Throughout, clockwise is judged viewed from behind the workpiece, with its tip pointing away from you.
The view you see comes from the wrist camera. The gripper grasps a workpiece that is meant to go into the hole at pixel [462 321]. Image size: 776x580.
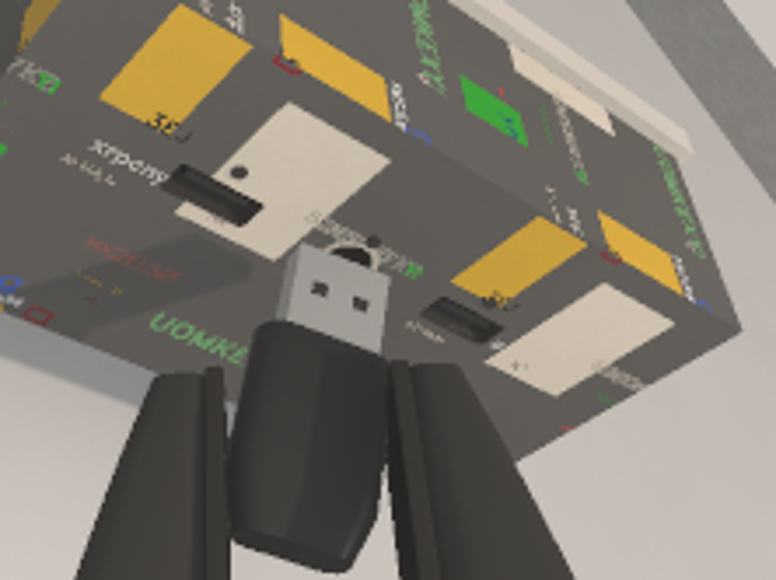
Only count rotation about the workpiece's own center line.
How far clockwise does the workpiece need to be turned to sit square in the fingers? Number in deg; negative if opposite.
-23
